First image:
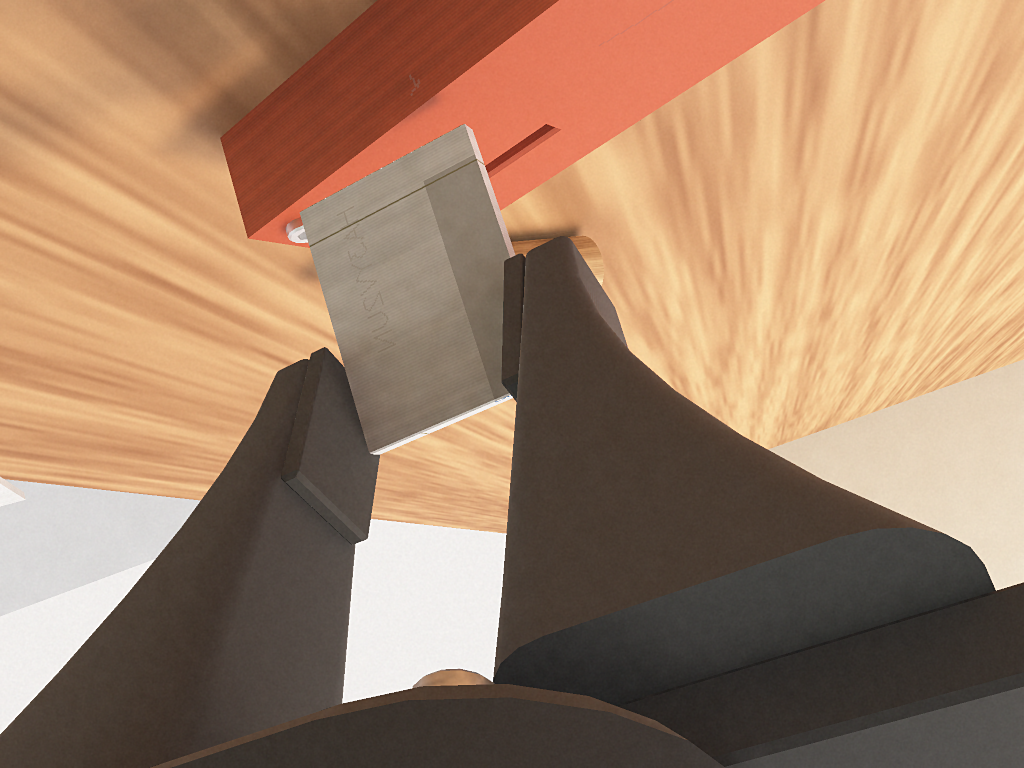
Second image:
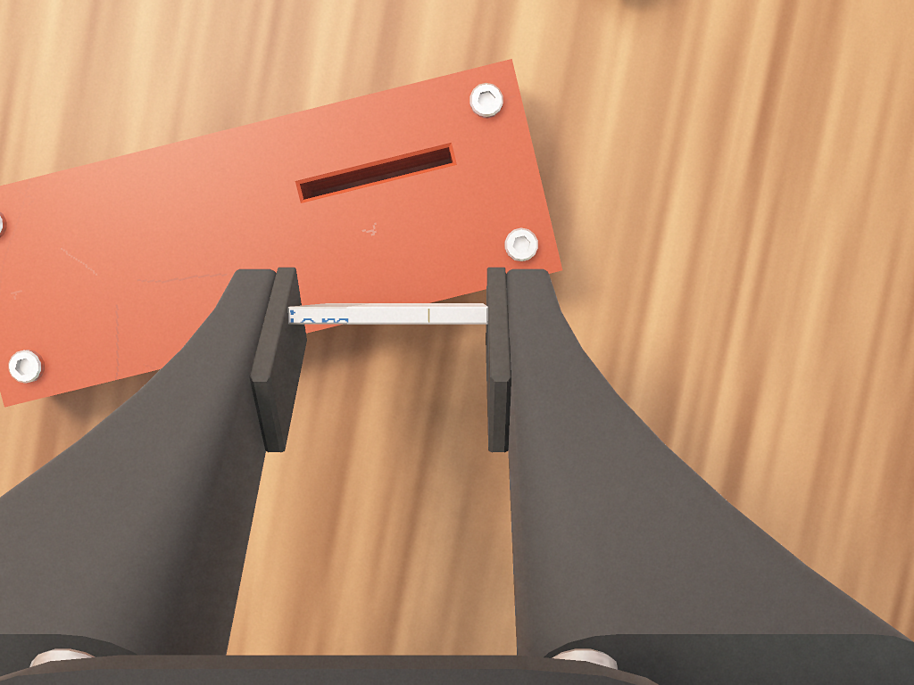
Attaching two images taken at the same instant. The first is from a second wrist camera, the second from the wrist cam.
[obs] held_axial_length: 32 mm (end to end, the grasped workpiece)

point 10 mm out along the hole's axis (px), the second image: [369, 164]
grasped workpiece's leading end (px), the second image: [405, 310]
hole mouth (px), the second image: [375, 172]
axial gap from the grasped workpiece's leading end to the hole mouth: 4.1 mm
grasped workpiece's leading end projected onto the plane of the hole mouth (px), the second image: [407, 309]
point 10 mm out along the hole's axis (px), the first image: [505, 238]
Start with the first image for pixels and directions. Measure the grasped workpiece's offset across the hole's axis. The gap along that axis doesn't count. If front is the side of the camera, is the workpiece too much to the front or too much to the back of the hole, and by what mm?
Too much to the front, 18.5 mm.
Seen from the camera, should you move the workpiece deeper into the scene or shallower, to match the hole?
Deeper
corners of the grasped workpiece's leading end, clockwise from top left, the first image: [299, 211], [464, 122], [472, 128], [309, 215]
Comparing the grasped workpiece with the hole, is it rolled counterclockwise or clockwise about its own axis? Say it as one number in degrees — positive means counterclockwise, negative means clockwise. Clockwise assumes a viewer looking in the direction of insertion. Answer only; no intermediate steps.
-13.8
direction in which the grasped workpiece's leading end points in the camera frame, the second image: [0.00, -0.05, 1.00]
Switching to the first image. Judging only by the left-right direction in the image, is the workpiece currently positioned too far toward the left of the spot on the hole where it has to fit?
Yes
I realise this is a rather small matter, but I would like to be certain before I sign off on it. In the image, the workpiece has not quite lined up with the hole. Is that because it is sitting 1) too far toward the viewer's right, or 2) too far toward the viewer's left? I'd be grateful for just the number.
2
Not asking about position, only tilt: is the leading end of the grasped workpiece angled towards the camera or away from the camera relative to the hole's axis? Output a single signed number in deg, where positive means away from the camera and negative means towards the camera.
0.0
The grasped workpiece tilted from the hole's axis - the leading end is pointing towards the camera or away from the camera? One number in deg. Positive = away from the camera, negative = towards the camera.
0.0
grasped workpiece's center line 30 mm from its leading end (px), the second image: [389, 315]
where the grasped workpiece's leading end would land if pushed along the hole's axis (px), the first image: [374, 141]
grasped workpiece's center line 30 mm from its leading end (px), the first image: [456, 401]
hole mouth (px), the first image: [483, 174]
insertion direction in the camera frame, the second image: [0.00, -0.05, 1.00]
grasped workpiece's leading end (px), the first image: [383, 170]
